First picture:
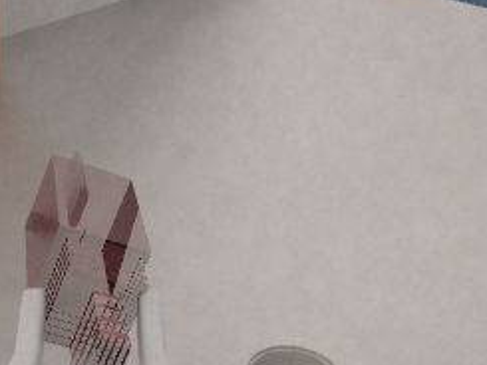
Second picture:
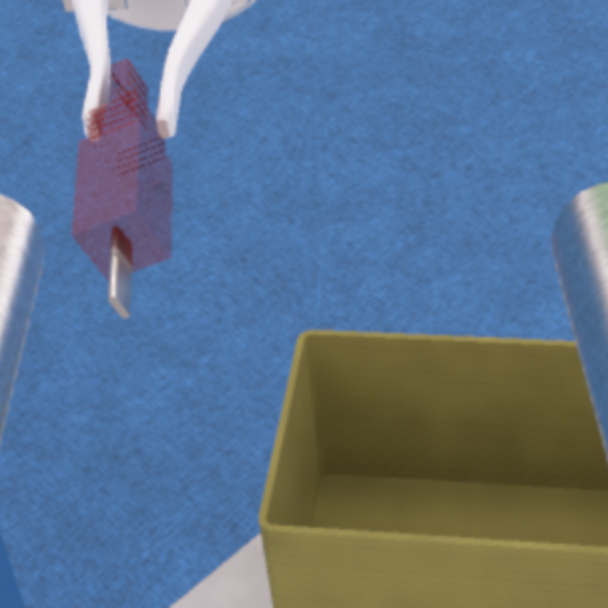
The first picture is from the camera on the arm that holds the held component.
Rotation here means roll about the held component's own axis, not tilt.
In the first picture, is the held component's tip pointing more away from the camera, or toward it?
Away
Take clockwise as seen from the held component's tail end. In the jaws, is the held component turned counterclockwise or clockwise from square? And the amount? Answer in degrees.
Clockwise, 19.5°
